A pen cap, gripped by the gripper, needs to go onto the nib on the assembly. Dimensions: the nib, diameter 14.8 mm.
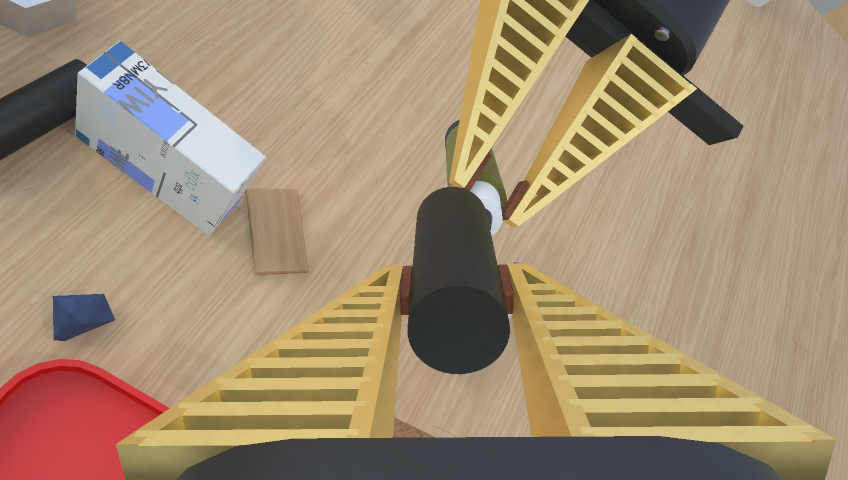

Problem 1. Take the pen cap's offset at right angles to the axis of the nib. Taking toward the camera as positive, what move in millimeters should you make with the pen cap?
-8.8 mm

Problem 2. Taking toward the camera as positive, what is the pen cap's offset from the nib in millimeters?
8.8 mm

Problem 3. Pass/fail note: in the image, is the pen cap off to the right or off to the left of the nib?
Off to the left
